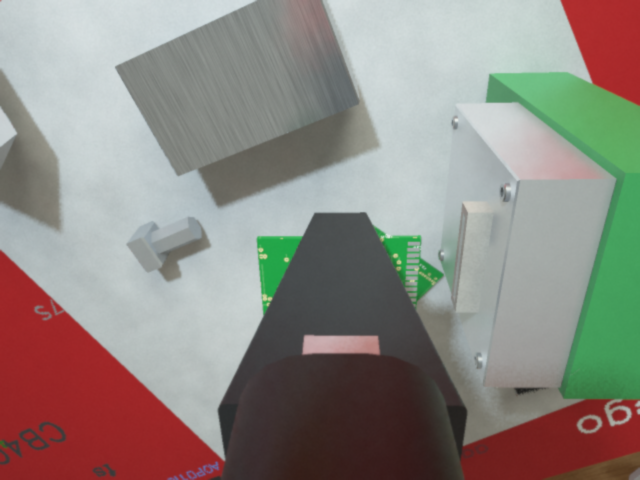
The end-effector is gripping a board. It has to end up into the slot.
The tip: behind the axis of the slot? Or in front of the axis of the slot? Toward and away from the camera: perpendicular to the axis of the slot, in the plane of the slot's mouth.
Behind
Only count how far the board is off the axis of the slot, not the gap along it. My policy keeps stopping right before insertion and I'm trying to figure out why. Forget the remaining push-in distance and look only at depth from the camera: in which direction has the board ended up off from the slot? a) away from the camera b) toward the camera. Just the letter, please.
a
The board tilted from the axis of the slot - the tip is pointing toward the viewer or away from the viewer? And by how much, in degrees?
0°
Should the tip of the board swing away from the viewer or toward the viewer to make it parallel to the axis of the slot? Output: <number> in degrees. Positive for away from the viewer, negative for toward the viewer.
0
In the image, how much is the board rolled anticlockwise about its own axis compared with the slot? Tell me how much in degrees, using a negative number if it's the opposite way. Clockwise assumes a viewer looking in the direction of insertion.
2
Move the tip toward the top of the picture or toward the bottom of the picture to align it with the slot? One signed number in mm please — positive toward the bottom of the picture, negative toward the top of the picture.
-5.5
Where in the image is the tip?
[418, 277]
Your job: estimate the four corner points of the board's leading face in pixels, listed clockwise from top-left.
[421, 235], [421, 237], [416, 316], [415, 313]
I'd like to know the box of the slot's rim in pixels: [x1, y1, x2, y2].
[453, 212, 465, 301]
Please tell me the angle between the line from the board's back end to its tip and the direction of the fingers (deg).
90
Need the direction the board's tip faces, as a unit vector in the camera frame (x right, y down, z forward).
[1.00, -0.01, -0.04]
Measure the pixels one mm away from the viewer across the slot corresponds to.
0.8
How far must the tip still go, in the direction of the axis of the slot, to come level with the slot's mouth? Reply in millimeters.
11.2 mm
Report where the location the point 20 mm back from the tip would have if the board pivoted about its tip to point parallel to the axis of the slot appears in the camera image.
[353, 277]
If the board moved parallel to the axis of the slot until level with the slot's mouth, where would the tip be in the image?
[455, 277]
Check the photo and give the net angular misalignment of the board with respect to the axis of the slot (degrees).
0
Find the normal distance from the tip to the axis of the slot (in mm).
7.8
